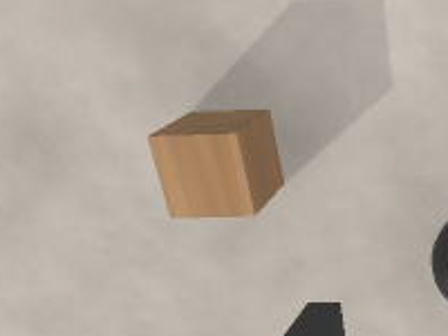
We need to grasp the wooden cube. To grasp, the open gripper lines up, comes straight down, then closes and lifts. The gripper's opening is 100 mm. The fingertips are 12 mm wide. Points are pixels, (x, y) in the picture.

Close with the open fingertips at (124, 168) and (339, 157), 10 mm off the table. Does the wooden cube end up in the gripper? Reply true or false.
true
